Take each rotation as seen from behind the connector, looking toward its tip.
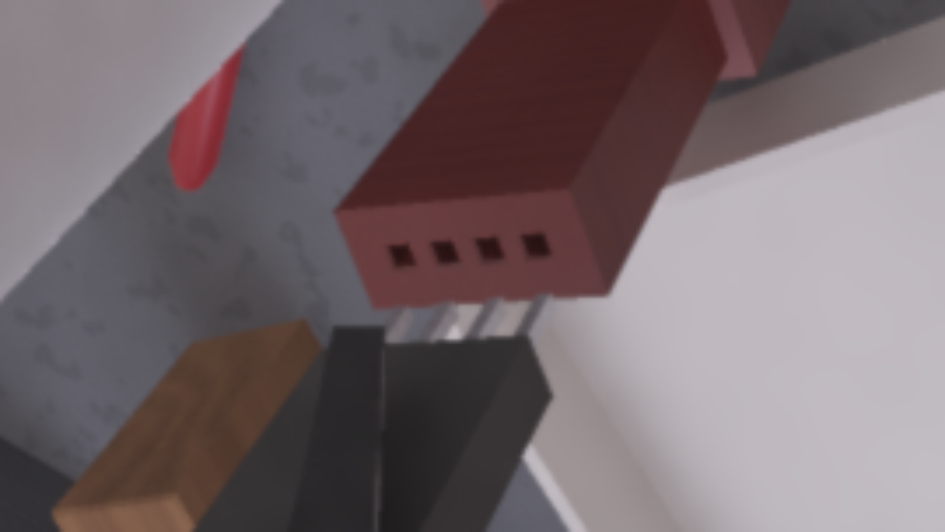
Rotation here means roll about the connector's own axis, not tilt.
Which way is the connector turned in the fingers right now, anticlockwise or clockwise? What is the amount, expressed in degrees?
anticlockwise, 23°
